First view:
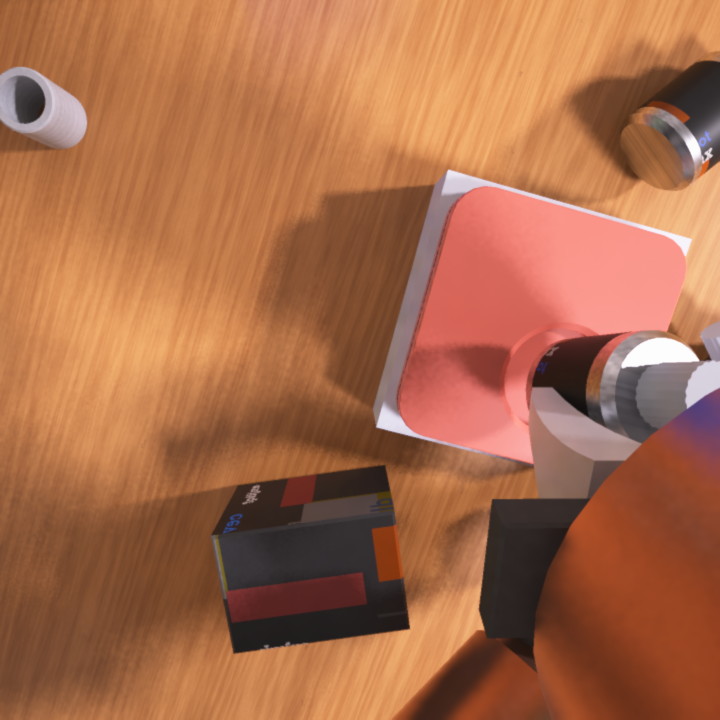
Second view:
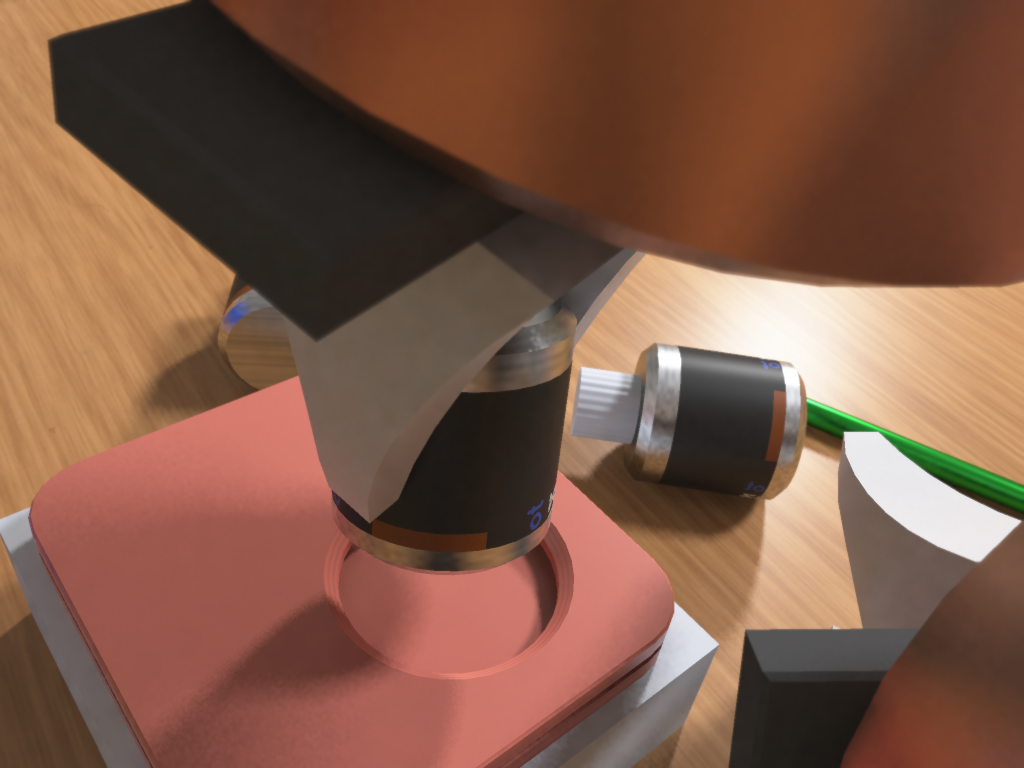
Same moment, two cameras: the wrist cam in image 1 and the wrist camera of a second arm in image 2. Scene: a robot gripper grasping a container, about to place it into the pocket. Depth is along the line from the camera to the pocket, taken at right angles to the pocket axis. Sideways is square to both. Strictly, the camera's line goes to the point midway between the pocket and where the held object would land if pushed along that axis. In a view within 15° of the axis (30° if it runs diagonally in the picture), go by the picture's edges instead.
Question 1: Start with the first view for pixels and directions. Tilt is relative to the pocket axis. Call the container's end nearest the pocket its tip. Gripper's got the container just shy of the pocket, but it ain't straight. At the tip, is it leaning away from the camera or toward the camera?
Toward
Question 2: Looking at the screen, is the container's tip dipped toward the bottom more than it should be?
Yes
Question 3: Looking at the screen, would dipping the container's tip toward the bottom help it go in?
No
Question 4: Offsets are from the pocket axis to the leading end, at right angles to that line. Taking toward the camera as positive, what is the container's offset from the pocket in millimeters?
3 mm
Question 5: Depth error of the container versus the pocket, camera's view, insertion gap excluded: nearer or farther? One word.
nearer
